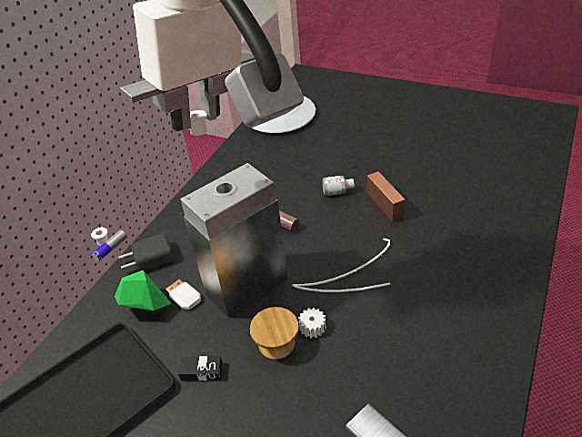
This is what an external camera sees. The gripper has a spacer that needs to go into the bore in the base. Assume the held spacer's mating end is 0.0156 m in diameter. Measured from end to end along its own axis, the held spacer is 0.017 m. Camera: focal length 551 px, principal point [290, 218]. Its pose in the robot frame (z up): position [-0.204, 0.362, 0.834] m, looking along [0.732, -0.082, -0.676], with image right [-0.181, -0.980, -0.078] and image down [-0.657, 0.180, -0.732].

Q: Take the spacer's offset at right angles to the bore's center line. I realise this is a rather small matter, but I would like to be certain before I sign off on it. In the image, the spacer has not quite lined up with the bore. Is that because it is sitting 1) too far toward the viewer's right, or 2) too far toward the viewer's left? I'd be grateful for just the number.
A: 2
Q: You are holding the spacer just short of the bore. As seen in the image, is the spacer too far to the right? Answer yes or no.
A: No
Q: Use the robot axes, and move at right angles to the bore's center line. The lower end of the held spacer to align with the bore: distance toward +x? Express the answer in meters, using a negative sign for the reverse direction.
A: -0.0077
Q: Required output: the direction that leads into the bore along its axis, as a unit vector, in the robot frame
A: [0.00, 0.00, -1.00]
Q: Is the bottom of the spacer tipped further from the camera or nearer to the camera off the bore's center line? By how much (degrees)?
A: Nearer, 3.2 deg
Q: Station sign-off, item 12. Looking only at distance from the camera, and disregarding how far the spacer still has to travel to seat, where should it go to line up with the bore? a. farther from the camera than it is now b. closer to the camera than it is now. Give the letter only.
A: b
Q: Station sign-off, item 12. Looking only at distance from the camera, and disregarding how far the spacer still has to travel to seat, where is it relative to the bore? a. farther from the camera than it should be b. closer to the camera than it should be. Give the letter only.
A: a
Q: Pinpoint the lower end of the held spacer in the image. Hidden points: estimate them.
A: [198, 131]
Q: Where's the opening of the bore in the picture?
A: [224, 188]
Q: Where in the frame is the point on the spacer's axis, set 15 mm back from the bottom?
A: [195, 117]
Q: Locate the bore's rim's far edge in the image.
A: [223, 183]
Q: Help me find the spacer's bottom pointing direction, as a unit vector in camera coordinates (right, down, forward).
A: [0.08, 0.77, 0.63]
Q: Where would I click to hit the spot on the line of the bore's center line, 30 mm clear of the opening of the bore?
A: [219, 164]
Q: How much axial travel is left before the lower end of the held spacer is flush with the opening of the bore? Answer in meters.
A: 0.0670 m
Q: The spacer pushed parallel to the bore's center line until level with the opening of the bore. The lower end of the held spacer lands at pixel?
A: [211, 185]
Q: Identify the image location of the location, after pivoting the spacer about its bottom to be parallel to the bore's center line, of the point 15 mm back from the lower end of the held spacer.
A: [195, 118]
